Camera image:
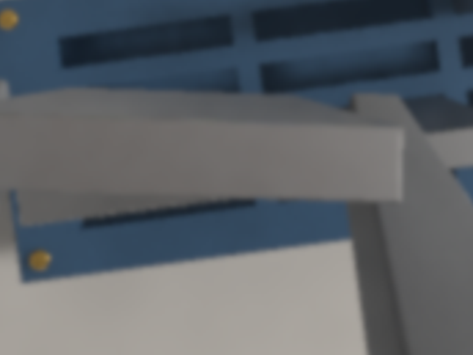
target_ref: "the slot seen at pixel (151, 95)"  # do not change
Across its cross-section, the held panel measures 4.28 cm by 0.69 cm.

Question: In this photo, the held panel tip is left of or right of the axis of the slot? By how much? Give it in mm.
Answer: 10.4 mm right
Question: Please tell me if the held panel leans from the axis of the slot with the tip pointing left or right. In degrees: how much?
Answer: 2.4° left
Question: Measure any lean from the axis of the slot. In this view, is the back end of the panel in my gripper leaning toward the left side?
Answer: No
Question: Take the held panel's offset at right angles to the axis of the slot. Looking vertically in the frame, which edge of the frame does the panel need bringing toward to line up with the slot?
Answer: The bottom edge
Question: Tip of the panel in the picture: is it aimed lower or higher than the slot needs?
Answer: lower
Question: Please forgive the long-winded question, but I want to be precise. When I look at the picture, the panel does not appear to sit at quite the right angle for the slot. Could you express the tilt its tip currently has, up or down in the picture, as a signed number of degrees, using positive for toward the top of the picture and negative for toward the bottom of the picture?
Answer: -3.4°
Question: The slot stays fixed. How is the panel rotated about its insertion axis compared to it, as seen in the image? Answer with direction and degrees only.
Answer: clockwise 9.9 degrees
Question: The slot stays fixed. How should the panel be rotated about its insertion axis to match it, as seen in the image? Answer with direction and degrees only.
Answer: counterclockwise 9.9 degrees
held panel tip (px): [182, 109]
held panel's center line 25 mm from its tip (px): [180, 116]
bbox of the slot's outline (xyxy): [60, 67, 241, 122]
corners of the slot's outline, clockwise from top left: [60, 91], [237, 67], [241, 98], [65, 122]
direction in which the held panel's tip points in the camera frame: [-0.02, 0.08, 1.00]
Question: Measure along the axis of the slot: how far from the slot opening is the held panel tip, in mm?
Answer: Hard to tell when looking along the axis: roughly 38 to 61 mm. A look from the side would help.
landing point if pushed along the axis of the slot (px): [193, 89]
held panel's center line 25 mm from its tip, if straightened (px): [174, 125]
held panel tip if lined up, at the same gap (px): [128, 116]
